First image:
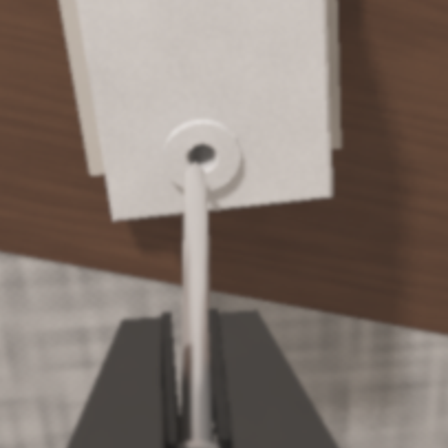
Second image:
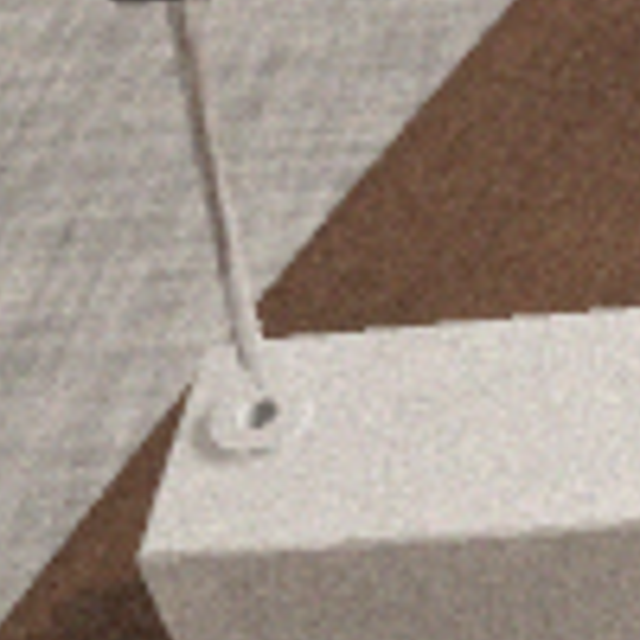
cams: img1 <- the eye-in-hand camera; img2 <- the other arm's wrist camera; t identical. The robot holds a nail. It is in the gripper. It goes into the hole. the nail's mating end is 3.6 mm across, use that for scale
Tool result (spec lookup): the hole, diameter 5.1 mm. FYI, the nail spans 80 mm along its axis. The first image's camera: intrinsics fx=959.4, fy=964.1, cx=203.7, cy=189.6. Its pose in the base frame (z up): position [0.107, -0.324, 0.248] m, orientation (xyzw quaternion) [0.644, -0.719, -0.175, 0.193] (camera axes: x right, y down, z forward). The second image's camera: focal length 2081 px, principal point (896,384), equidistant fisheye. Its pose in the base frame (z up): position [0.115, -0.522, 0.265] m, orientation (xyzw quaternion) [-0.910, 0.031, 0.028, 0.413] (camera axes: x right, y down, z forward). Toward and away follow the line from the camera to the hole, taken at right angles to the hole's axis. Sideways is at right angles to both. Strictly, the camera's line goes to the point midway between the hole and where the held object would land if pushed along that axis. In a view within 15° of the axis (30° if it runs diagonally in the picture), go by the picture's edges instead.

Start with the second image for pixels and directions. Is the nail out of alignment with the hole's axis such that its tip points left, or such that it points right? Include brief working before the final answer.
Tip at (258,390)
50 mm back along its center line: (189,55)
If it were straight, that would be at (149,66)
The difference has a component of 41.8 px right
At about 8.54 px/mm, that's 41.8 / 8.54 = 4.9 mm
Its rear end leans asin(4.9 / 50) = 6° that way, so its tip points left
Answer: left
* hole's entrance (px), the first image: (202,158)
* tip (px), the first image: (195,163)
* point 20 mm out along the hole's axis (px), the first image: (208,217)
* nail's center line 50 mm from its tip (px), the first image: (196,318)
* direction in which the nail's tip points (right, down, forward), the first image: [-0.01, -0.42, 0.91]
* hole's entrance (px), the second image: (258,413)
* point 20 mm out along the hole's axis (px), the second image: (215,294)
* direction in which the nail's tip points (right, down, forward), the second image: [-0.01, 0.78, 0.63]
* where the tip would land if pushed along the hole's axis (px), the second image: (264,407)
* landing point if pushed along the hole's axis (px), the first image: (194,155)
